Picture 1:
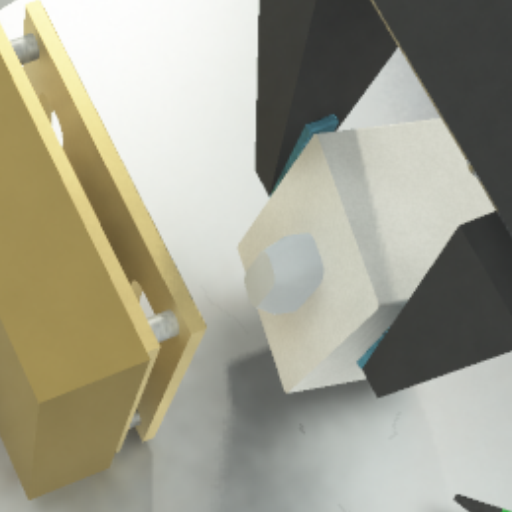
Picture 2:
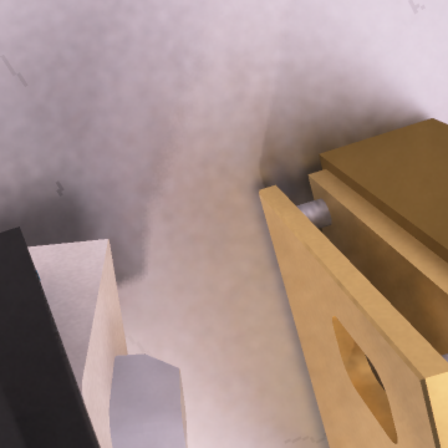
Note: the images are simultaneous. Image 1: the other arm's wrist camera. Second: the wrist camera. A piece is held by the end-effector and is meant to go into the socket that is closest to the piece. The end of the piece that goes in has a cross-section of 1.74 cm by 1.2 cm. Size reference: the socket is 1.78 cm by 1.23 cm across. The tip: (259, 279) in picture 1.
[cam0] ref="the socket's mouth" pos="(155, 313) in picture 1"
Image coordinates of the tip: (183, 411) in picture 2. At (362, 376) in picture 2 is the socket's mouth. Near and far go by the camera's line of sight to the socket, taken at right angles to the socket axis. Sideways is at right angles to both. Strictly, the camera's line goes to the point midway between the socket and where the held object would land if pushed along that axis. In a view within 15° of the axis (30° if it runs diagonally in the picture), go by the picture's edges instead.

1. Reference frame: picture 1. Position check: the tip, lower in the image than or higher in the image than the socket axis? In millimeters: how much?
Lower, 1.2 mm

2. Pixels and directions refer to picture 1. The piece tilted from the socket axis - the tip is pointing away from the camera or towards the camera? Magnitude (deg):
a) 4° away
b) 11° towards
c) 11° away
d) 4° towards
d

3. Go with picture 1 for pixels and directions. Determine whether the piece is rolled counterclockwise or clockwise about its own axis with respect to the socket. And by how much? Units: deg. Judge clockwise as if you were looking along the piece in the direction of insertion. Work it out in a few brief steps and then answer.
Across its tip, its midline runs from (253, 261) to (265, 297)
Matched to the socket, that would run from (253, 262) to (265, 297)
So it's rolled about 1° counterclockwise
Answer: Counterclockwise, 1°

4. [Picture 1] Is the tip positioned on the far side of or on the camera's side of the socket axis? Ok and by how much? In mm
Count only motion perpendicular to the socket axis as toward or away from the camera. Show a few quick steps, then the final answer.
Picture 1: tip at (259, 279), socket at (155, 313)
Picture 2: tip at (183, 411), socket at (362, 376)
Let g be the gap along the axis, d the offset away from picture 1's camera, and s the offset downward in picture 1
s ≈ 1.2 mm
In picture 1 it looks 22.5 mm out along the axis: 0.95 g - 0.32 d = 22.5
In picture 2 it looks 24.9 mm out along the axis: 0.98 g + 0.19 d - 0.06 s = 24.9
Solving: g = 24.8 mm, d = 3.4 mm
Answer: Far side, 3.4 mm

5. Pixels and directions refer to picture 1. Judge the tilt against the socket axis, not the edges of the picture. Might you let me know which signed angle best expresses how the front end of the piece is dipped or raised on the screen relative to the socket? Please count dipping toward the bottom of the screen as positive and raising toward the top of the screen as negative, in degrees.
-11°

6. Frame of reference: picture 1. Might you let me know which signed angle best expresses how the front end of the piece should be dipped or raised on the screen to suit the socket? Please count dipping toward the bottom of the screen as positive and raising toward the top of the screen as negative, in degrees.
+11°
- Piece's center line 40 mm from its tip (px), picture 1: (423, 254)
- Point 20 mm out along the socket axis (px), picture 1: (242, 279)
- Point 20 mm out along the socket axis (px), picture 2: (221, 417)
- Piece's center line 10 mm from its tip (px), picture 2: (115, 415)
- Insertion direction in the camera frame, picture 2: [0.95, -0.31, -0.08]
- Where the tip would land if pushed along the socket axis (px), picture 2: (352, 362)
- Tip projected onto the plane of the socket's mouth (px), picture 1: (152, 321)
